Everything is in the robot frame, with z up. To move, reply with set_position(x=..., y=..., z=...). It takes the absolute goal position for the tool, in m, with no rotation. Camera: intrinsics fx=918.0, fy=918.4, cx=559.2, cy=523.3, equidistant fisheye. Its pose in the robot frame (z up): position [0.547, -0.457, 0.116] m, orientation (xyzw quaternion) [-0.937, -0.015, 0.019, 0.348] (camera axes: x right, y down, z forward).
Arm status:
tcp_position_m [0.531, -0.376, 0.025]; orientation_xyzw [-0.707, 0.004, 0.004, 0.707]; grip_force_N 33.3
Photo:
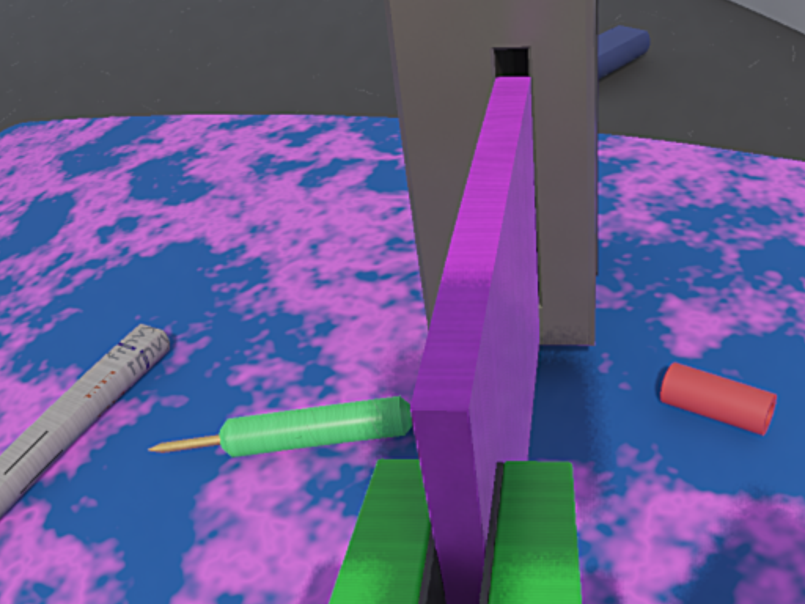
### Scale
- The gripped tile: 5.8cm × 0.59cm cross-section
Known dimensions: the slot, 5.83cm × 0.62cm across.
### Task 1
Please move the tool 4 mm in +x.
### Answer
set_position(x=0.535, y=-0.376, z=0.025)
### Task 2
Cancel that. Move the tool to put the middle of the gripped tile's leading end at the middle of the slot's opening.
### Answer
set_position(x=0.530, y=-0.367, z=0.027)
